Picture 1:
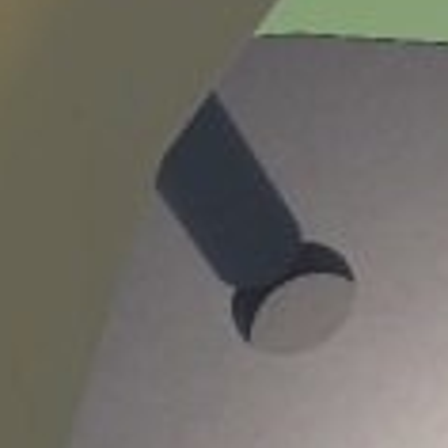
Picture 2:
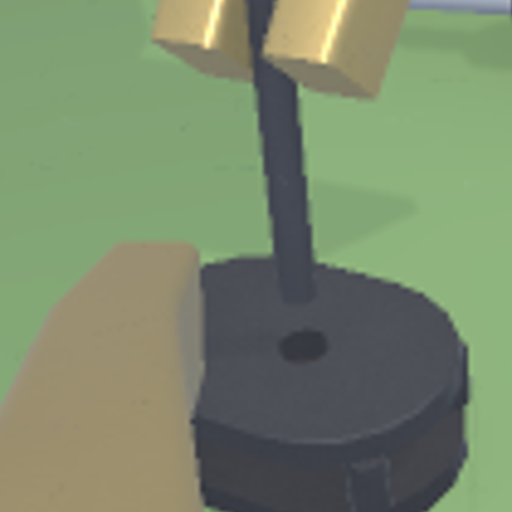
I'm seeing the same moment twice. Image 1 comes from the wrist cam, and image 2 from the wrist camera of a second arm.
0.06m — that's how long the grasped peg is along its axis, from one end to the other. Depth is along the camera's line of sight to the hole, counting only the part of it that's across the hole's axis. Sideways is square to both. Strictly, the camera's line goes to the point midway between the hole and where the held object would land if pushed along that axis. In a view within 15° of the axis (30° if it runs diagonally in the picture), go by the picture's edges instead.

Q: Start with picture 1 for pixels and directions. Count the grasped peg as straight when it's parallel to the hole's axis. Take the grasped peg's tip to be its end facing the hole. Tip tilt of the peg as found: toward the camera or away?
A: As found, the tip is tilted 3° toward the camera.

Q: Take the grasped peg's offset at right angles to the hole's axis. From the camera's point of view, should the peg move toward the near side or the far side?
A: Toward the far side.

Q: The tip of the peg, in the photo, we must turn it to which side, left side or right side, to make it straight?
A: left

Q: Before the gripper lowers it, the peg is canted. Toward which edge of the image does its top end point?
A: Left

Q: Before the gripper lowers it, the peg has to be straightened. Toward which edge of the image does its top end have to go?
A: Right
